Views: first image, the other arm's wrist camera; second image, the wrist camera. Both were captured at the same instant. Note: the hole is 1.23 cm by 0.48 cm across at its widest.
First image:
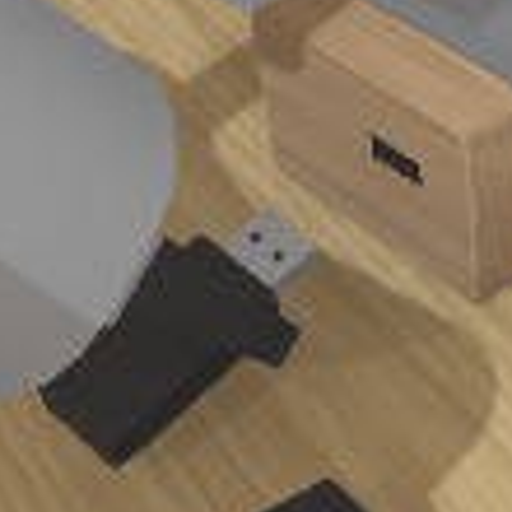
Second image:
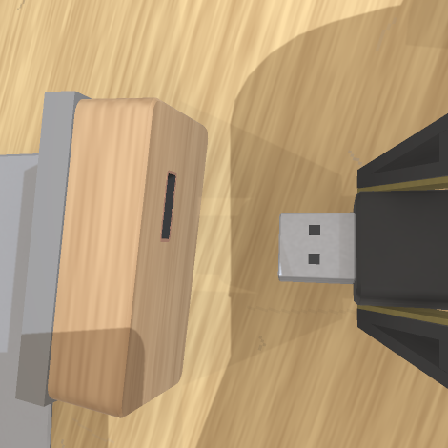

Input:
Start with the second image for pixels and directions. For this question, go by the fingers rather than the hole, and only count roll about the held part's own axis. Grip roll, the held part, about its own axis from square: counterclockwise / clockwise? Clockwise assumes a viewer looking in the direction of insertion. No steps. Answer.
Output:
clockwise
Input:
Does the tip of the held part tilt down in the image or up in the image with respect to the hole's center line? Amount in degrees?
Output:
5.4 degrees down
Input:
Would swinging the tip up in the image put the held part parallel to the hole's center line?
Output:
yes
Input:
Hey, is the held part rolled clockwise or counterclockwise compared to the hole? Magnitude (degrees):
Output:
15.9 degrees clockwise
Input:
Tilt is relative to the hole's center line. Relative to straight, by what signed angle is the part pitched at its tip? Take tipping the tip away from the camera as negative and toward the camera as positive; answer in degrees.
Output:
+6.4°
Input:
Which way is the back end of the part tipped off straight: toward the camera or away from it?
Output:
The back end is tipped away from the camera.
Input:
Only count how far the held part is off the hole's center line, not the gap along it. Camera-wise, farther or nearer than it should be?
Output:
Farther
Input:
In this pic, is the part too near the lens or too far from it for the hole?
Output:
Too far
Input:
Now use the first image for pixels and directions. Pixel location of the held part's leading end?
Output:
(291, 233)
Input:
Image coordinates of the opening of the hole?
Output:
(395, 160)
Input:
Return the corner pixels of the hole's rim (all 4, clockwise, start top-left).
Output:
(370, 133), (419, 164), (421, 187), (373, 156)
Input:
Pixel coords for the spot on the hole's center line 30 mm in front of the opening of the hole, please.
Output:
(252, 248)
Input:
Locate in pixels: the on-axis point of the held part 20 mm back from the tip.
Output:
(205, 308)
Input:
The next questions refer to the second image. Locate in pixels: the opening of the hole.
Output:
(168, 206)
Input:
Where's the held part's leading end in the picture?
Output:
(279, 247)
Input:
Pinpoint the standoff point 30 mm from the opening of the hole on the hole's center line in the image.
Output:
(349, 221)
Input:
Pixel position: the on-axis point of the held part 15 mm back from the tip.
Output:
(374, 248)
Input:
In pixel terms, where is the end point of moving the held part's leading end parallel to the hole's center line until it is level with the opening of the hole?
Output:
(176, 236)
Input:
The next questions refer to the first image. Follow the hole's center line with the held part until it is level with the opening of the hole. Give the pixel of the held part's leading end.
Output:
(378, 179)
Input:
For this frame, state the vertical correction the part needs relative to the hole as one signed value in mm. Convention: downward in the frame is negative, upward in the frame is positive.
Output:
+1.3 mm
